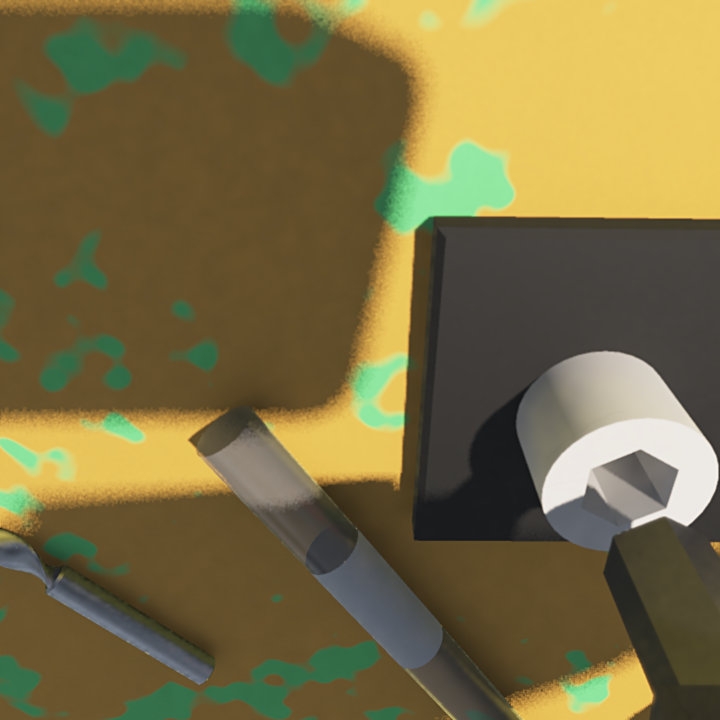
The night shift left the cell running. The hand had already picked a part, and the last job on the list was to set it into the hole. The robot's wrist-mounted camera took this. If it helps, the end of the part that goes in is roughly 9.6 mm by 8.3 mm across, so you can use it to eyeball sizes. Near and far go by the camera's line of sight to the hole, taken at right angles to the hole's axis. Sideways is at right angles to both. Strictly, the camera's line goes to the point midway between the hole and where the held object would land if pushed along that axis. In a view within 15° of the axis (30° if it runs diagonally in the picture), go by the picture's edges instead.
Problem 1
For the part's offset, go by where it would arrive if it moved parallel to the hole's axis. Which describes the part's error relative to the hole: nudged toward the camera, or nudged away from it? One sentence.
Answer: It's nudged away from the camera.

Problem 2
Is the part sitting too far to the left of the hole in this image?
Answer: Yes
